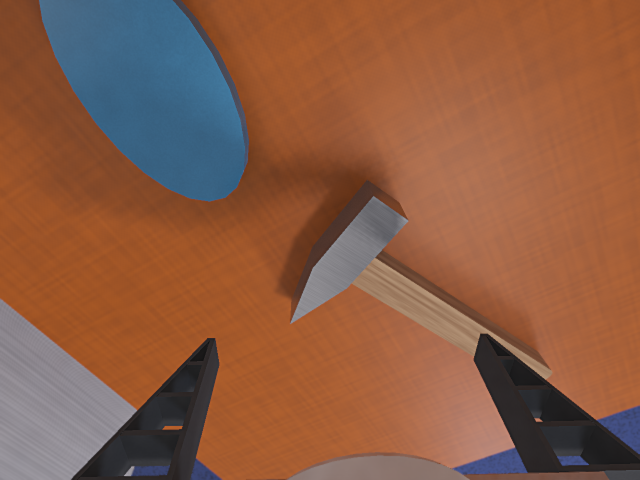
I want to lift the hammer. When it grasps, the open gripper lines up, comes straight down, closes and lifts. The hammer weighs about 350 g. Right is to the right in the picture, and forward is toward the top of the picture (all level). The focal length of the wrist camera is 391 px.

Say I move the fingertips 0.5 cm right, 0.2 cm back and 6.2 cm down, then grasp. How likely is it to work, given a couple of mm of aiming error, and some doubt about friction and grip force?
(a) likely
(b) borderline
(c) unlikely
b
